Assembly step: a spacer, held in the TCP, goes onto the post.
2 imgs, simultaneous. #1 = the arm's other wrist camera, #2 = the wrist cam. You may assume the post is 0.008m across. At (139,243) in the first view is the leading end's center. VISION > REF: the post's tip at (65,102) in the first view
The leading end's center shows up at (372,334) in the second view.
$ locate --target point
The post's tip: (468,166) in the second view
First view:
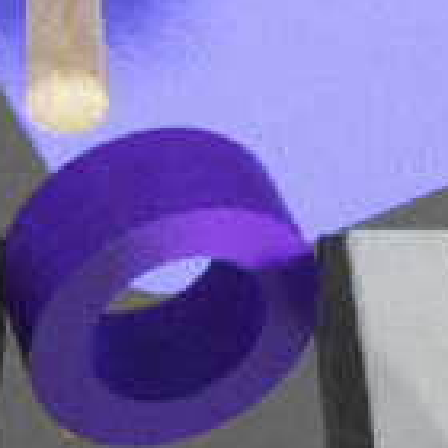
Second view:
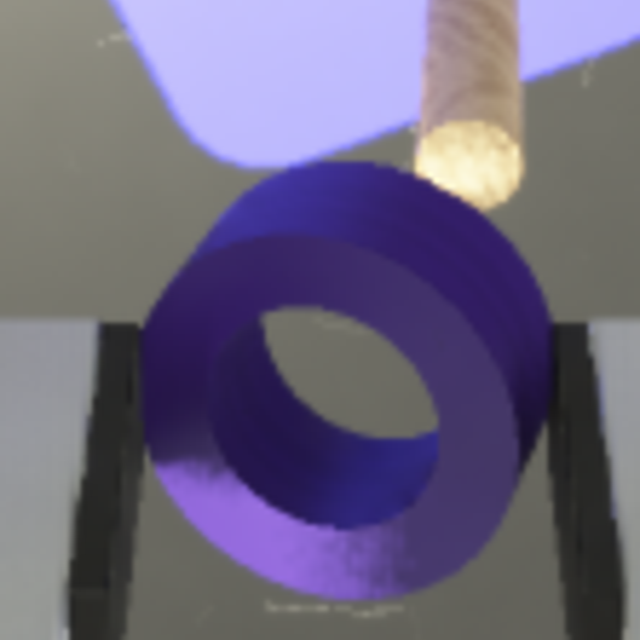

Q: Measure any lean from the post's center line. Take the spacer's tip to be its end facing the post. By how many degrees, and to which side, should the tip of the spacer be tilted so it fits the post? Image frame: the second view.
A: 14.7° to the left

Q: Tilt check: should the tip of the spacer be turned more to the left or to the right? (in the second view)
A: left

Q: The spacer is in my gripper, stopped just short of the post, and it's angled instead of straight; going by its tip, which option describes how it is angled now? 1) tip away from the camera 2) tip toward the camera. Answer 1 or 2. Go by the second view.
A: 1

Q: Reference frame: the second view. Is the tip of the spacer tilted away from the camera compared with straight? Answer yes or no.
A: yes

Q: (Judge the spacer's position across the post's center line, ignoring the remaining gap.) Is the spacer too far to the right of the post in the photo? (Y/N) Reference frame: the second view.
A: N
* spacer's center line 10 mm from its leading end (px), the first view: (175,323)
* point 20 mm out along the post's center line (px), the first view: (69,231)
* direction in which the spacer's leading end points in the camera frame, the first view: [-0.31, -0.45, 0.84]
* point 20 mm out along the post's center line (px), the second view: (463,325)
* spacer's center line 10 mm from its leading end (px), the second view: (325,412)
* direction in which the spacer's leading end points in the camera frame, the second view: [0.31, -0.25, 0.92]
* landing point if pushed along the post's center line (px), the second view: (386,160)
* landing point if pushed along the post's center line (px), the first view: (128,102)

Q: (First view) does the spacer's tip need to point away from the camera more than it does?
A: yes

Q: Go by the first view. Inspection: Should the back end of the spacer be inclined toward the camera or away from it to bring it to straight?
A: The back end should be inclined 5.6° toward the camera.
